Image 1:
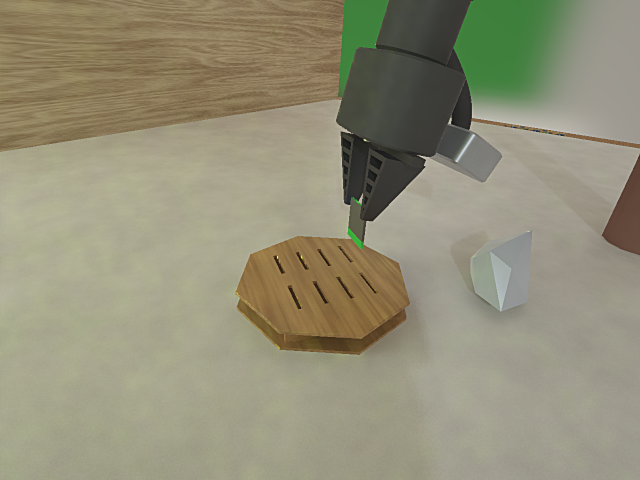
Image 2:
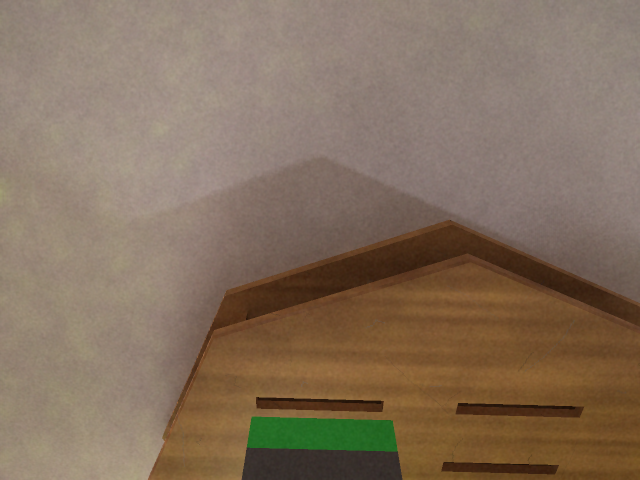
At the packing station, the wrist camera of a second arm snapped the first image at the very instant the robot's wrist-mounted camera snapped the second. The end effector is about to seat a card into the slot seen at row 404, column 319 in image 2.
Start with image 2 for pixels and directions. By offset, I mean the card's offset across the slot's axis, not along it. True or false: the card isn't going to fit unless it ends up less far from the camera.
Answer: False
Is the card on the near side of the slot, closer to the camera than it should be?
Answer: Yes
